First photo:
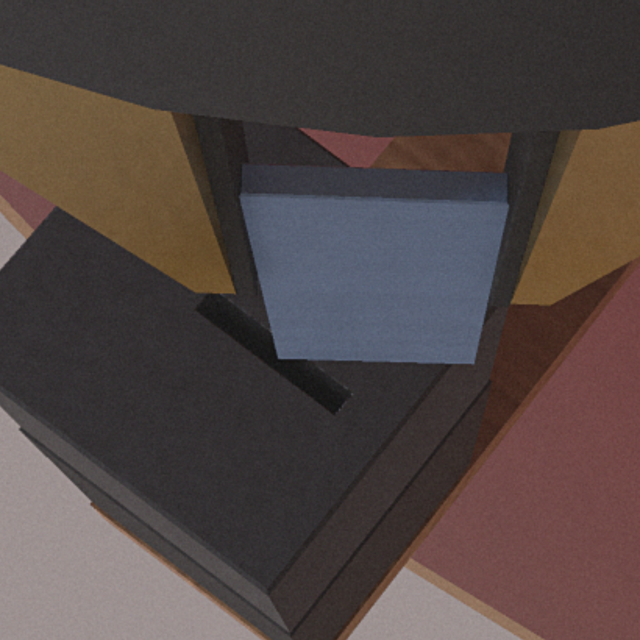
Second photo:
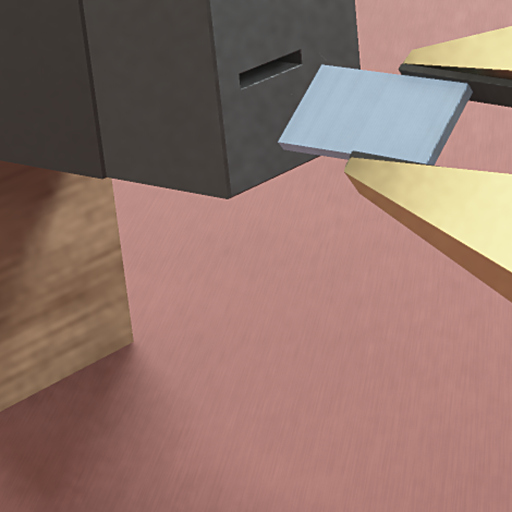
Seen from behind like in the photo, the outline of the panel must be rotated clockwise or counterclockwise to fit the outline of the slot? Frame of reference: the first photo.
clockwise
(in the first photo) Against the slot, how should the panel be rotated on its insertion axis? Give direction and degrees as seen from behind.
Clockwise 36.5°
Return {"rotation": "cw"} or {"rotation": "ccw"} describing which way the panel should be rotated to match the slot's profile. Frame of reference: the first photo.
{"rotation": "cw"}
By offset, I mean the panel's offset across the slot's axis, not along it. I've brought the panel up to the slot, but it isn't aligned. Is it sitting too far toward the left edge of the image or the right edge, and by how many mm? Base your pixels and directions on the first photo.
The right edge, 13 mm
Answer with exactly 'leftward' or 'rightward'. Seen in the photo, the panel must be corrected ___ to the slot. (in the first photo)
leftward
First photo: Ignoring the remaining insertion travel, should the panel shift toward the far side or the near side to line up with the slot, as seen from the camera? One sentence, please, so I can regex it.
It should shift toward the far side.
